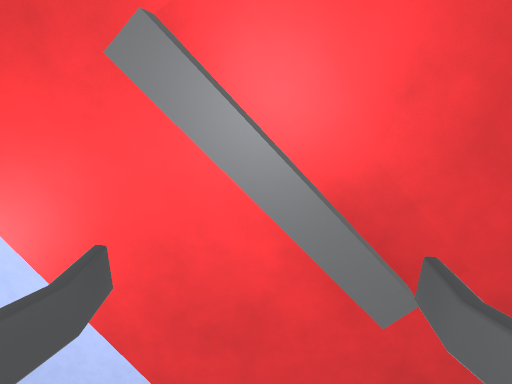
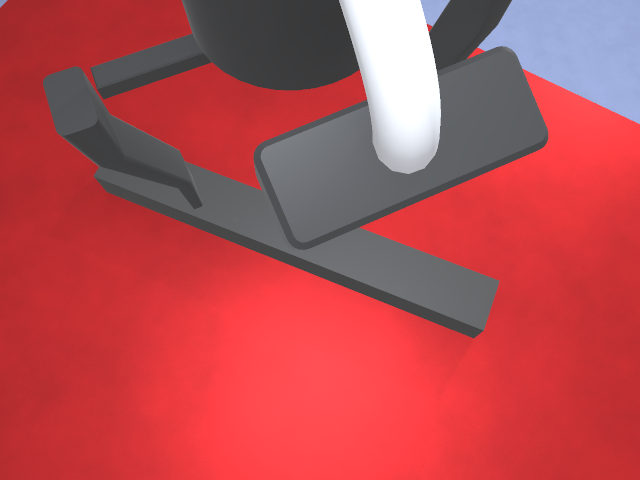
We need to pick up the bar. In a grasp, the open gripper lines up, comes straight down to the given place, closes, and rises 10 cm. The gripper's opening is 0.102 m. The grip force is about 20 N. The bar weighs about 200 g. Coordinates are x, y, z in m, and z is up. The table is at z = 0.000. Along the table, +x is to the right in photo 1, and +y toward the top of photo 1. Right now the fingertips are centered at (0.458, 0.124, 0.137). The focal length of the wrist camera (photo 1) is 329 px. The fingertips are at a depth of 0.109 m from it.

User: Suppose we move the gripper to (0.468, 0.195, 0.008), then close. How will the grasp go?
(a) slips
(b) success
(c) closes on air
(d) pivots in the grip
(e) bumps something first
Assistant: e

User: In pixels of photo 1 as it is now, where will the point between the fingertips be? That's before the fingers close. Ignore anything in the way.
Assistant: (283, 57)
